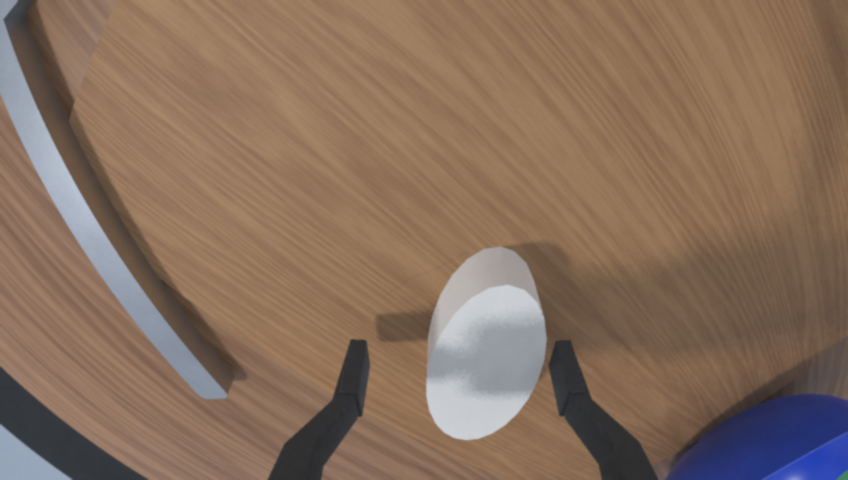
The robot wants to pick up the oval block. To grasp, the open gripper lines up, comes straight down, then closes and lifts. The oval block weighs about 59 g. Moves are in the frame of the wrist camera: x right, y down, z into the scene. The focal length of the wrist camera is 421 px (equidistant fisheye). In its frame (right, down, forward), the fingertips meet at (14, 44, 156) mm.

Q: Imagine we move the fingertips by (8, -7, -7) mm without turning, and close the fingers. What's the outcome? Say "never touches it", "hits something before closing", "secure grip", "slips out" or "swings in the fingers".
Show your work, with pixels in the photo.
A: Open fingertips: (388, 339) and (577, 339)
Their height above the table: 14 mm
Way in: clear.
The fingers overlap it by 7 mm from their tips.
Width at the pads: 41 mm
Once gripped, the pads press on it head-on.
Weight: about 59 g
Center of mass: (481, 358), 15 mm horizontally from the middle of where it's gripped
The pads can hold that.
Answer: secure grip
